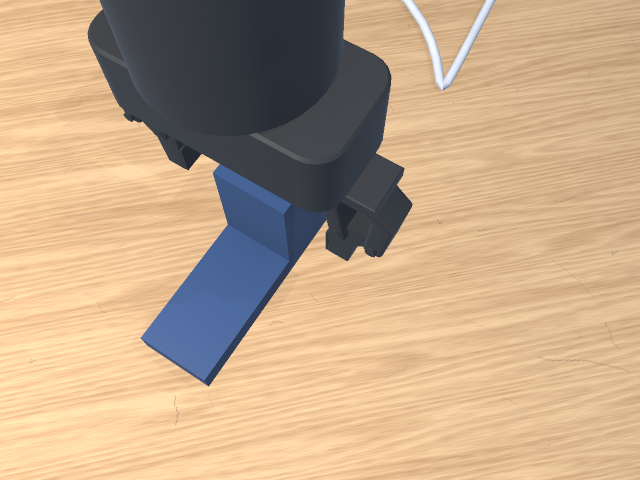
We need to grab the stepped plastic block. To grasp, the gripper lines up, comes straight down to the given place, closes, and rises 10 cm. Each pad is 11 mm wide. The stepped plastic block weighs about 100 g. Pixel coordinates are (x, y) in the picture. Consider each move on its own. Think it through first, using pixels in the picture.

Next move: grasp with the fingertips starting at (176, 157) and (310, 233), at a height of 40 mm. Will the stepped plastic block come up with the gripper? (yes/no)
Way in: clear.
The fingers overlap it by 20 mm from their tips.
Width at the pads: 34 mm
Once gripped, the pads press on it head-on.
Weight: about 100 g
Center of mass: (265, 218), 2 mm horizontally from the middle of where it's gripped
The pads can hold that.
Answer: yes

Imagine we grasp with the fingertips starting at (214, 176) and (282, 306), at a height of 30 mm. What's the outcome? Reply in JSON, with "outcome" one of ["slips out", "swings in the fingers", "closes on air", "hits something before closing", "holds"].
Way in: clear.
The fingers overlap it by 30 mm from their tips.
They meet a corner or a slope.
That's too steep for friction to hold.
Answer: {"outcome": "slips out"}

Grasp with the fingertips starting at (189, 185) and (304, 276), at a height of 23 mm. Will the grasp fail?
Way in: clear.
The fingers overlap it by 37 mm from their tips.
Width at the pads: 34 mm
Once gripped, the pads press on it head-on.
Weight: about 100 g
Center of mass: (265, 218), 8 mm horizontally from the middle of where it's gripped
The pads can hold that.
Answer: No.

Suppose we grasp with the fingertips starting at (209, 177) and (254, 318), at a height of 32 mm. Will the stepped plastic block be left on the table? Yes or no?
Way in: clear.
The fingers overlap it by 29 mm from their tips.
They only catch its edge, so the first finger pushes it aside.
Answer: Yes

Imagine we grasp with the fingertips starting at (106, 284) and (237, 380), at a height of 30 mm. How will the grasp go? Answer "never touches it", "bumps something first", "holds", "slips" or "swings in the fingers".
Way in: clear.
Between the pads: nothing. They close 18 mm short of it.
Answer: never touches it

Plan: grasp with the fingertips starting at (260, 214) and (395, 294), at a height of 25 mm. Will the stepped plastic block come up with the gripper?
Way in: a finger hits the stepped plastic block at (244, 184).
Answer: No
